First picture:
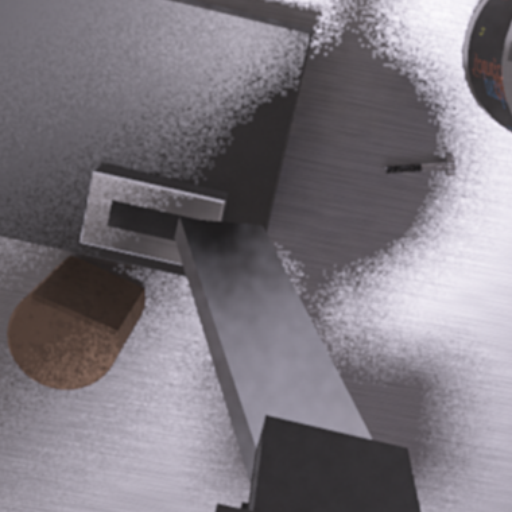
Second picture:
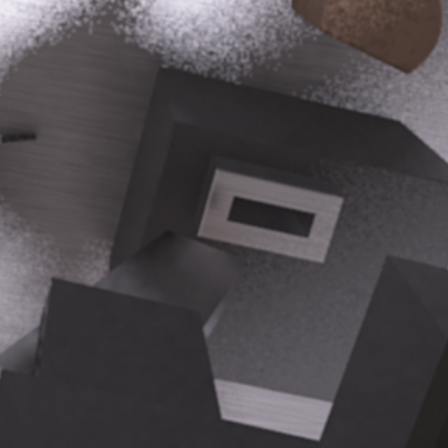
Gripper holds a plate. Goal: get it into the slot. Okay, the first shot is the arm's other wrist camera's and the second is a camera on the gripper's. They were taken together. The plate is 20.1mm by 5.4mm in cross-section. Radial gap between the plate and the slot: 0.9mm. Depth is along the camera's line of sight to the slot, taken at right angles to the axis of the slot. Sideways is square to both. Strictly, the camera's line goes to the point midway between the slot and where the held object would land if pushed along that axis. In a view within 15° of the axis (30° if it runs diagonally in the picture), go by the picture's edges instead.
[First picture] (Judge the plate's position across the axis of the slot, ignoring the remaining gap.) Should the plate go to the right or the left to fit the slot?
It should go to the left.

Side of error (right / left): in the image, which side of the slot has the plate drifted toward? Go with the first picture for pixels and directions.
Right

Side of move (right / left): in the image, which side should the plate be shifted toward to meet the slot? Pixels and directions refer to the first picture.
Left

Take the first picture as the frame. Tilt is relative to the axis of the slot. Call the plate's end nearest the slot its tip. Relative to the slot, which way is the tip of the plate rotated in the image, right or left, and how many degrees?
Left, 19 degrees

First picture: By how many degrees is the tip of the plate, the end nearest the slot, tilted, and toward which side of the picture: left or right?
19° to the left

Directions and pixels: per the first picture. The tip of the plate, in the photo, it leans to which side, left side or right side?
left

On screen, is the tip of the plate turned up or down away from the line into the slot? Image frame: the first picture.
up

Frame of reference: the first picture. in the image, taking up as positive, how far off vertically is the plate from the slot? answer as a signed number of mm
+2 mm
